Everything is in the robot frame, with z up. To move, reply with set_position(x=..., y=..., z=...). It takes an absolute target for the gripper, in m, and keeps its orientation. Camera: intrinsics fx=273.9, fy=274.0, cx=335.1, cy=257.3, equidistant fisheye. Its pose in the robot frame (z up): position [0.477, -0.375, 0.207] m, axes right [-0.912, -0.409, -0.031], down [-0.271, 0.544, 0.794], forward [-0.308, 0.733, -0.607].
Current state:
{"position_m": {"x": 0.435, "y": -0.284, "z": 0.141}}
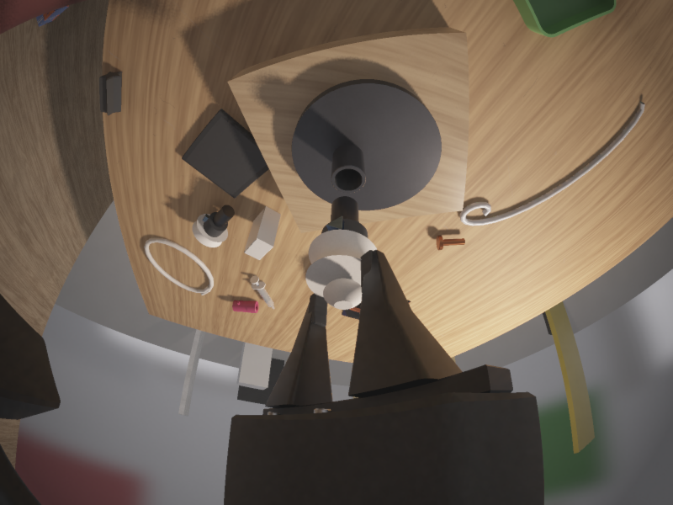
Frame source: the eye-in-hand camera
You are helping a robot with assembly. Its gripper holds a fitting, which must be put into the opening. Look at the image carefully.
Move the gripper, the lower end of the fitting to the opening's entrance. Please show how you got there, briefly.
Now at {"x": 0.435, "y": -0.284, "z": 0.141}
Move by {"x": -0.001, "y": -0.002, "z": -0.023}
x: 0.435 - 0.001 = 0.434
y: -0.284 - 0.002 = -0.286
z: 0.141 - 0.023 = 0.118
Final answer: set_position(x=0.434, y=-0.286, z=0.118)

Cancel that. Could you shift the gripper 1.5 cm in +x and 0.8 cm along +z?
set_position(x=0.450, y=-0.284, z=0.149)
